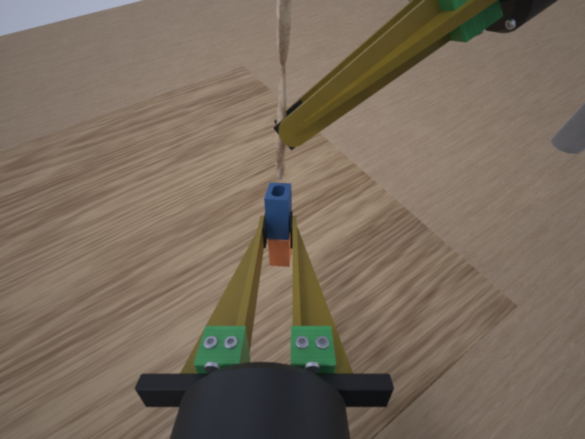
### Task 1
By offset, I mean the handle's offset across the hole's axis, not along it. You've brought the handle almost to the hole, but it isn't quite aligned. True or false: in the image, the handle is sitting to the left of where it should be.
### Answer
False

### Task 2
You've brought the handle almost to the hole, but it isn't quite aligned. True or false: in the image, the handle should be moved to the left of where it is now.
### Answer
True

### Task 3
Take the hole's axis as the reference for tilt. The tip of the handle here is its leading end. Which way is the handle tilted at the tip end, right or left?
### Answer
Left

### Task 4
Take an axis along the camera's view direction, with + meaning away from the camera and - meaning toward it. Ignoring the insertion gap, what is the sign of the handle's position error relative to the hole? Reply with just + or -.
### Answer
+

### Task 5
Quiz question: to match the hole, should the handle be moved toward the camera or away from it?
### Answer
Toward it

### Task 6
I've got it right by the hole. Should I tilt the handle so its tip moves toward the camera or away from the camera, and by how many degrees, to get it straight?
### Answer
Tip toward the camera, 2°
